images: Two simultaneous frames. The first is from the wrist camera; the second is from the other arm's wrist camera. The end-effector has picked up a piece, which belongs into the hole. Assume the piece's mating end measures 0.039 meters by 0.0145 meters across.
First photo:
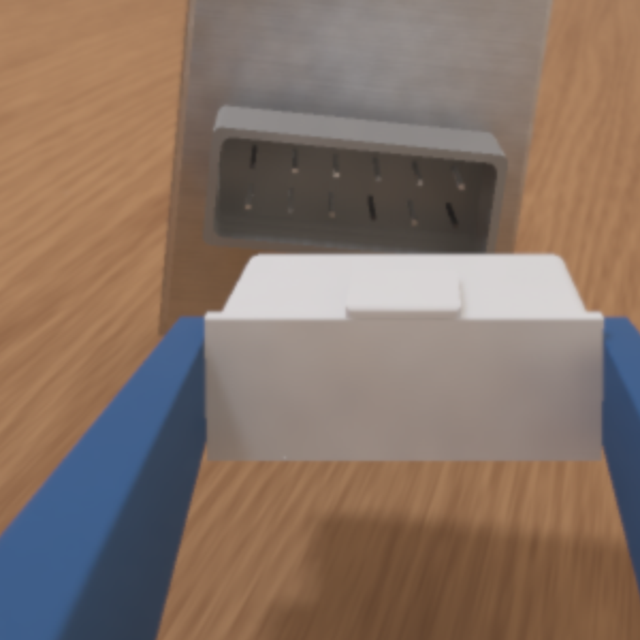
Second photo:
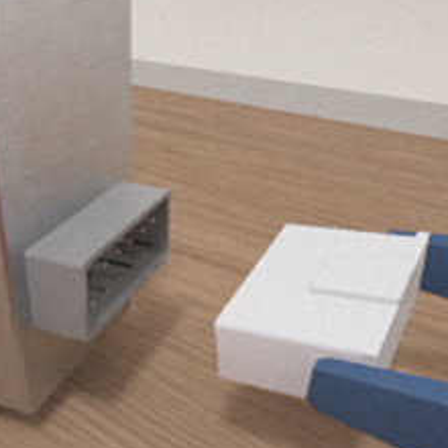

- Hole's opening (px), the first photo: [355, 200]
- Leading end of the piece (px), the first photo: [406, 311]
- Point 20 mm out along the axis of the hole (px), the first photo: [362, 248]
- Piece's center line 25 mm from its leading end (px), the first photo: [404, 378]
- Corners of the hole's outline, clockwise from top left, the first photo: [221, 136], [498, 163], [484, 261], [212, 236]
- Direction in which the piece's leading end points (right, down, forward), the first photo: [0.01, -0.11, 0.99]
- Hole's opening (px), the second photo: [132, 260]
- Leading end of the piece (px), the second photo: [254, 297]
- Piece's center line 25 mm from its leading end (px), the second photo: [380, 318]
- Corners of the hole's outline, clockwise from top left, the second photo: [86, 268], [168, 195], [166, 255], [89, 336]
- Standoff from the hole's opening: 2.58 cm
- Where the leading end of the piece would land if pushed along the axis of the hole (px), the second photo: [143, 273]
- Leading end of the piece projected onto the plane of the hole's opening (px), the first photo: [392, 241]
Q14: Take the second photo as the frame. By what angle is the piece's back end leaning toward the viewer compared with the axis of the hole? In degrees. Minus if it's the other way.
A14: +8
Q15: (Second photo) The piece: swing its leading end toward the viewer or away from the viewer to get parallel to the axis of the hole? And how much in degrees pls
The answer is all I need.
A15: Toward, 8°
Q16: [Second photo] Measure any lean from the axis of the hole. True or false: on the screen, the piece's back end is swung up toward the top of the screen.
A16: True
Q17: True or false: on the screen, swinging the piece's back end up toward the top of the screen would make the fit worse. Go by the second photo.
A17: True
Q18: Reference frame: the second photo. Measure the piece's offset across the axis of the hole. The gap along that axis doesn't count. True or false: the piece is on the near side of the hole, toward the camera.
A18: False
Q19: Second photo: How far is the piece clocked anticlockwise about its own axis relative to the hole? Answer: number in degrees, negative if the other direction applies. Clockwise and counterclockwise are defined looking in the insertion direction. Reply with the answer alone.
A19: +7
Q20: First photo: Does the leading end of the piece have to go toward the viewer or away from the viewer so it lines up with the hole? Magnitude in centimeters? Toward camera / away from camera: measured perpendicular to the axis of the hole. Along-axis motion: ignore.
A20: Toward, 0.70 cm
